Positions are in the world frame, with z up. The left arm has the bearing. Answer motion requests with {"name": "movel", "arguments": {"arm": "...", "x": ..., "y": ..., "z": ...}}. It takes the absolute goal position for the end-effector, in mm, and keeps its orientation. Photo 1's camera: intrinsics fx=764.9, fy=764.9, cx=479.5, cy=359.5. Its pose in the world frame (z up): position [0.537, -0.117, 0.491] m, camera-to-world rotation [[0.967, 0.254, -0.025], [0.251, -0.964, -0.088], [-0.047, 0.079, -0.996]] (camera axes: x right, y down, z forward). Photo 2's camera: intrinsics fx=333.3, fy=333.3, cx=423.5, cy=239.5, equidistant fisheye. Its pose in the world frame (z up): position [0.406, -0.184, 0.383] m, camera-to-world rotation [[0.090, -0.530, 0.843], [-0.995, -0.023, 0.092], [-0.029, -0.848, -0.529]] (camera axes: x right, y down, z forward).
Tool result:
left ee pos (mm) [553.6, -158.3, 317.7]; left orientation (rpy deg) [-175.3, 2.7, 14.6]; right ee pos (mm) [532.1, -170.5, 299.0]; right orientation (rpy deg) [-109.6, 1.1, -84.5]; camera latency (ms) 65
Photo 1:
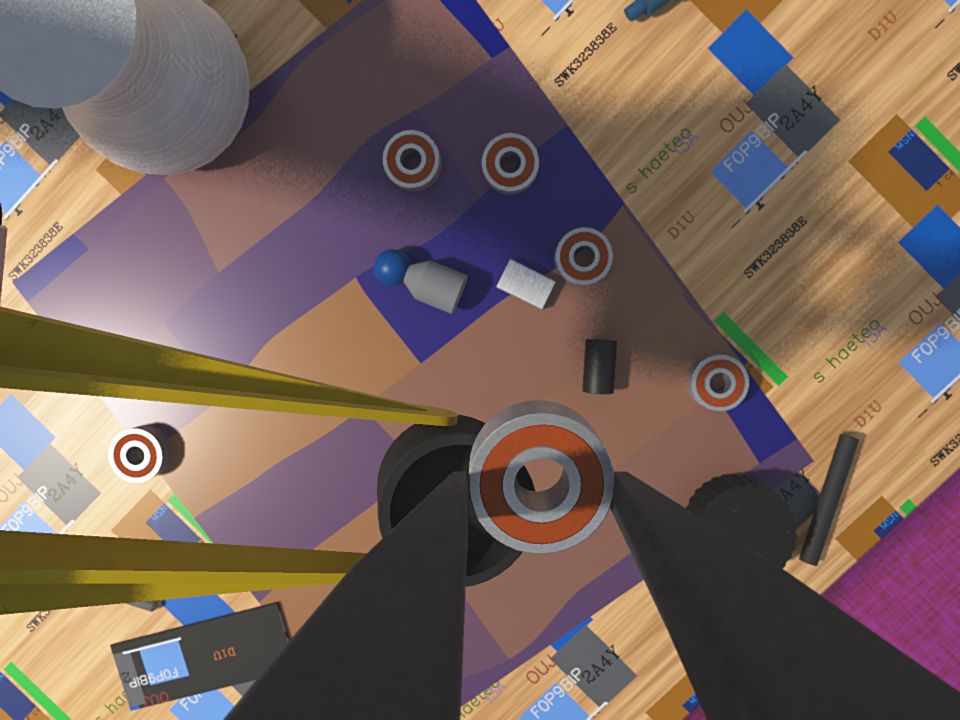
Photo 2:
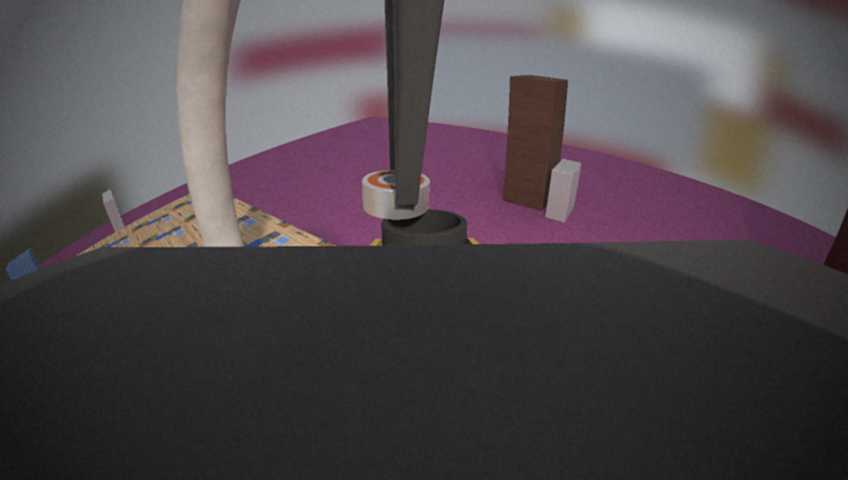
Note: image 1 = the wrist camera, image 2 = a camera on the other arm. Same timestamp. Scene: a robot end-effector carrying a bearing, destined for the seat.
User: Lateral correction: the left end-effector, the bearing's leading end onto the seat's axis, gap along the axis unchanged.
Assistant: {"name": "movel", "arguments": {"arm": "left", "x": 538.8, "y": -173.8, "z": 320.6}}
